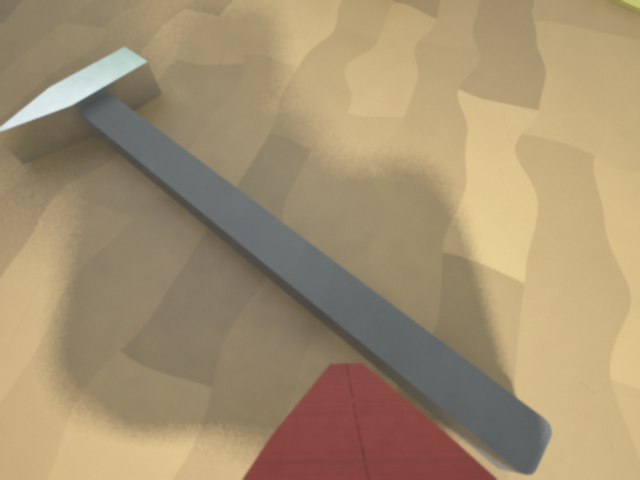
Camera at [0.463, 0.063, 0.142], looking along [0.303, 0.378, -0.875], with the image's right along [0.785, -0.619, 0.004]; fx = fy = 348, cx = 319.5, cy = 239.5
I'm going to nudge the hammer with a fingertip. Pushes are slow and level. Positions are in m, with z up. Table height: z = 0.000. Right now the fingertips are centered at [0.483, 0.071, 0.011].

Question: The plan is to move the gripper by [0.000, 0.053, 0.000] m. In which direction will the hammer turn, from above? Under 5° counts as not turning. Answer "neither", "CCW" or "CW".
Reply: neither
